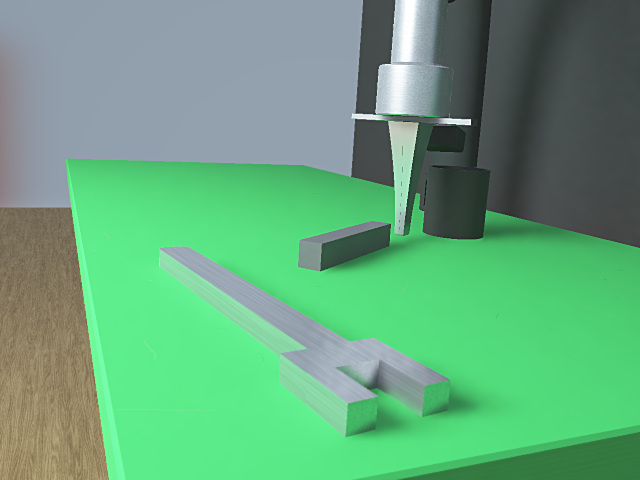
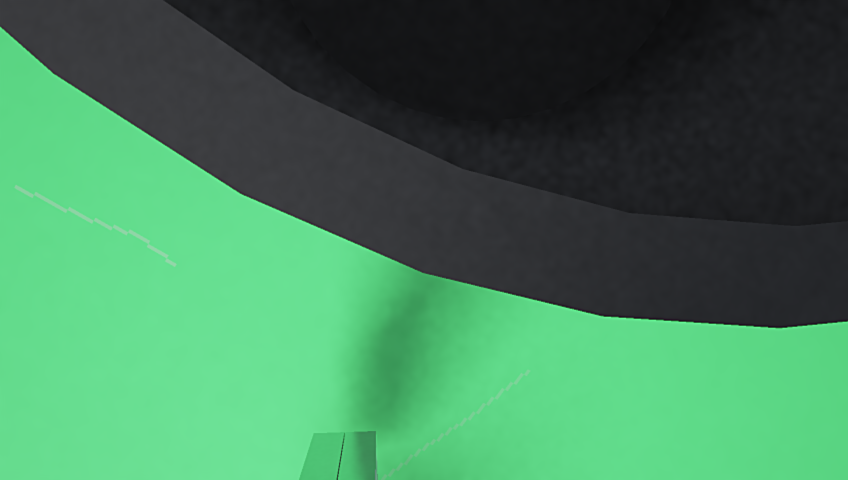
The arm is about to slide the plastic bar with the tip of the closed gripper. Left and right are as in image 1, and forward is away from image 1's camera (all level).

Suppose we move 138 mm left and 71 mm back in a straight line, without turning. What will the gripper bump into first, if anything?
The plastic bar
